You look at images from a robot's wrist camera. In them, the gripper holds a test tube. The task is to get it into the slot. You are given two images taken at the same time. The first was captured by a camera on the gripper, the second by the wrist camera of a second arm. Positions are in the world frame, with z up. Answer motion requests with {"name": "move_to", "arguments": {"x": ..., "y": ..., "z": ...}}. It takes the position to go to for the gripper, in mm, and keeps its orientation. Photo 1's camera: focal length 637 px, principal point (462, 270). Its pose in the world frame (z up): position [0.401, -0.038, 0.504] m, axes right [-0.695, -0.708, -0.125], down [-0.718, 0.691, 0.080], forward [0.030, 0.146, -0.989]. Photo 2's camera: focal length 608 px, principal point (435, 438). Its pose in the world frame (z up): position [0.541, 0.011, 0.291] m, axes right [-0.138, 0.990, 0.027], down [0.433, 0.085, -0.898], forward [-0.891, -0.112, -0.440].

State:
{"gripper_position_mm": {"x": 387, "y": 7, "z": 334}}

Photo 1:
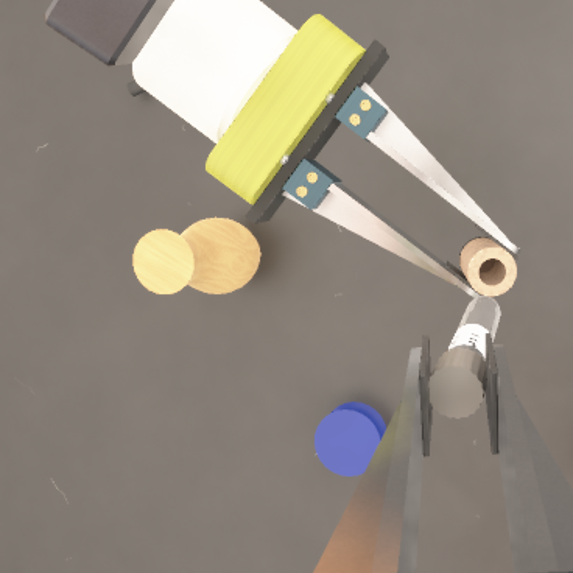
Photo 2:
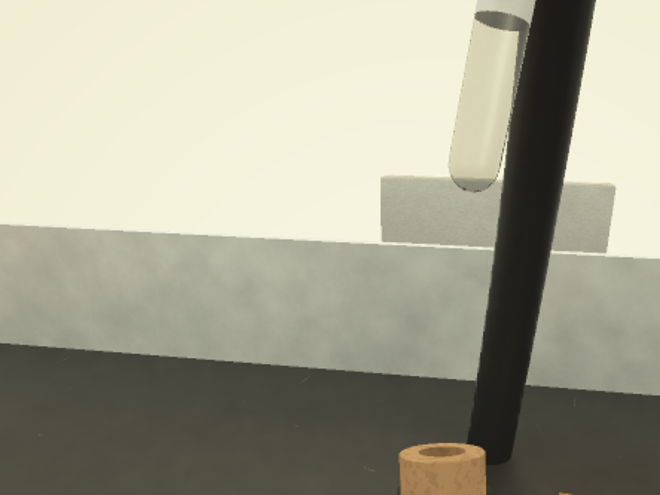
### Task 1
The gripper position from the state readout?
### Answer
{"x": 387, "y": 7, "z": 334}
